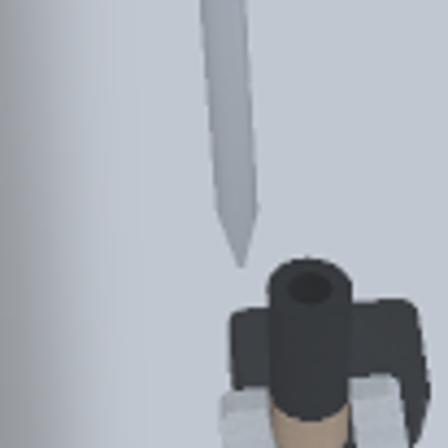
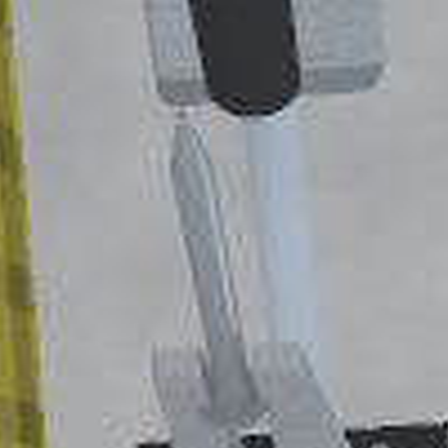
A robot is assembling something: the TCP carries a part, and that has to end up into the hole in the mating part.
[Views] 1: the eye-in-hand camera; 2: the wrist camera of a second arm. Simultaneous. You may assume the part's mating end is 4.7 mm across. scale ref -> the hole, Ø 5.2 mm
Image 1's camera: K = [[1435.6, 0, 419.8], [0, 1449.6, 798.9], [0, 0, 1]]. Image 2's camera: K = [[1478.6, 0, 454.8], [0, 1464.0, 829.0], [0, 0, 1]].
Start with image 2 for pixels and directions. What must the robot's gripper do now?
Tilt the part's tail end 9° away from the viewer, pivoting on its tip. Shift the part 8.2 mm to the right and 1.7 mm away from the viewer. Then push it straight in.
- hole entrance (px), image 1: (309, 288)
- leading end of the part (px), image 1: (241, 266)
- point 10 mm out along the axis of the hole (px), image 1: (309, 217)
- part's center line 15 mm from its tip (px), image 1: (232, 141)
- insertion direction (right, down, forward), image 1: [-0.07, 0.48, 0.88]
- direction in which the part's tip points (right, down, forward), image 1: [-0.04, 0.61, 0.79]
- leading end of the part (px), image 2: (180, 110)
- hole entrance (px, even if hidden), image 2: (253, 79)
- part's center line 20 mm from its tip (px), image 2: (208, 256)
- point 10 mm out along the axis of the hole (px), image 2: (264, 147)
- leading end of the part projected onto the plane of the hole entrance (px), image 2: (179, 105)
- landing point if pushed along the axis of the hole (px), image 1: (241, 272)
